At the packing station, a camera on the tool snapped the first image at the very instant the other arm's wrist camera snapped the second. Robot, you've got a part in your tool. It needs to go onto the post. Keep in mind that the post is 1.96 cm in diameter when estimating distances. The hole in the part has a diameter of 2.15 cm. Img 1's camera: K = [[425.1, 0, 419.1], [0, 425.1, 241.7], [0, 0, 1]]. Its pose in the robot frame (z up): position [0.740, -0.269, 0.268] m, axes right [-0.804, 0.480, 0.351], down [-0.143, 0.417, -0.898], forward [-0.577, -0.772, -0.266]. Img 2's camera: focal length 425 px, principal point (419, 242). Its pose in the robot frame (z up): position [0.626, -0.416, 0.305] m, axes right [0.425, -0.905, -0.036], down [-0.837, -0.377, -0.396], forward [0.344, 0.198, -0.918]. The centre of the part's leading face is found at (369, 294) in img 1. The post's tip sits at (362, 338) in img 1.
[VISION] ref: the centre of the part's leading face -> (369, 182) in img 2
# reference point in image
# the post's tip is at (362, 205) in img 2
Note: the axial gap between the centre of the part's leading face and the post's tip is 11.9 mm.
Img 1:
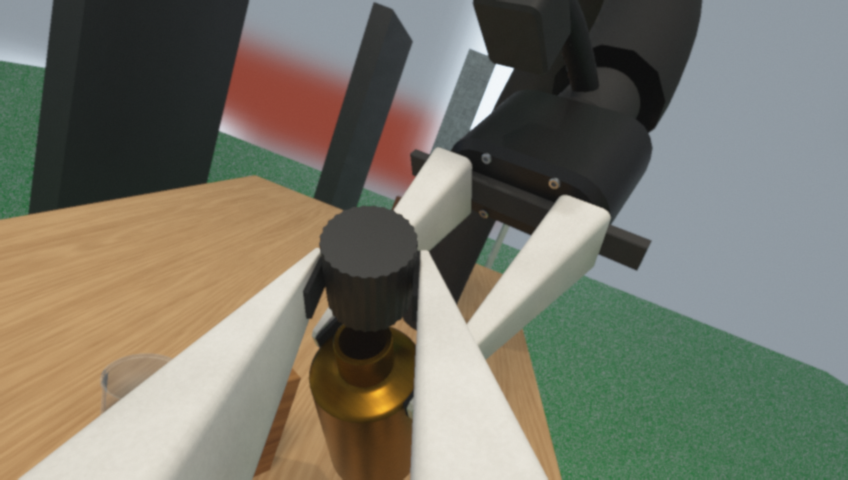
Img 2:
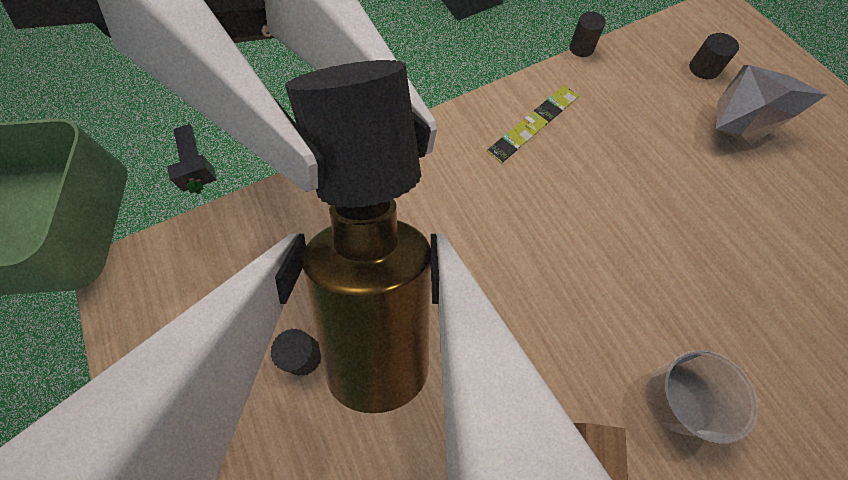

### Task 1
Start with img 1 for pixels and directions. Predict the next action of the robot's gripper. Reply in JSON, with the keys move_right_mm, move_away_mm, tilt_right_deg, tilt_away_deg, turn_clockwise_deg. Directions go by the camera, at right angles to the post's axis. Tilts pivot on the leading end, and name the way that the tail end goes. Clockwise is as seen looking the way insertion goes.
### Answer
{"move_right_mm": -3.8, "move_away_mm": -8.0, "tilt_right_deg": -3, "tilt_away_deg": 8, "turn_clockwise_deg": 0}
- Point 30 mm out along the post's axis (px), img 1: (354, 273)
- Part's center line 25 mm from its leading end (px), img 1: (369, 243)
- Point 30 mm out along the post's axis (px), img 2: (353, 102)
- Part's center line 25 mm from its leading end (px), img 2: (347, 82)
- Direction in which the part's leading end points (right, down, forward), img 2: [0.13, 0.83, 0.53]
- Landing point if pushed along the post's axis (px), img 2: (372, 220)
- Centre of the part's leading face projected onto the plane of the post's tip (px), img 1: (372, 318)
